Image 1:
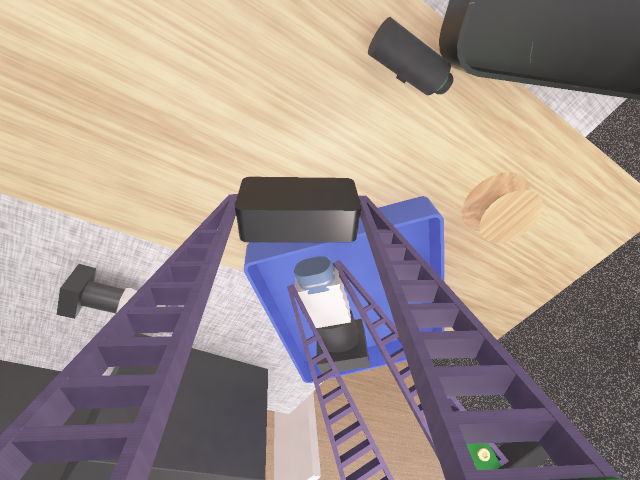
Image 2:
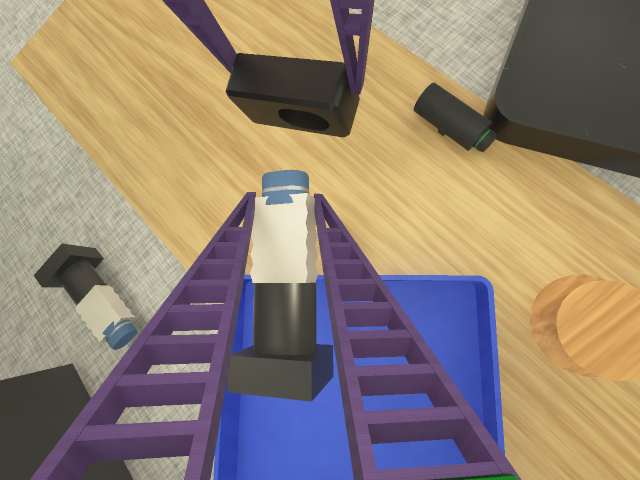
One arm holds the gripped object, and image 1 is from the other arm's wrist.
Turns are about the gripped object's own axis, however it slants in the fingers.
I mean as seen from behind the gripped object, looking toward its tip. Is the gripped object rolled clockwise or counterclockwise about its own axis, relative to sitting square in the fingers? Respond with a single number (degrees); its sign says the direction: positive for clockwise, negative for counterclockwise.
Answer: -23

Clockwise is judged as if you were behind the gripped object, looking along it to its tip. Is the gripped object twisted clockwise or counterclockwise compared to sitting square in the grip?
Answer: Counterclockwise

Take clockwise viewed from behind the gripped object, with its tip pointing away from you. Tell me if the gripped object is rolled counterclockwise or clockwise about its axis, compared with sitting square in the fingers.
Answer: Counterclockwise

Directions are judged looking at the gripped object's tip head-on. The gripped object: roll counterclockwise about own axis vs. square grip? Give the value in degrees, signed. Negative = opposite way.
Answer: -23
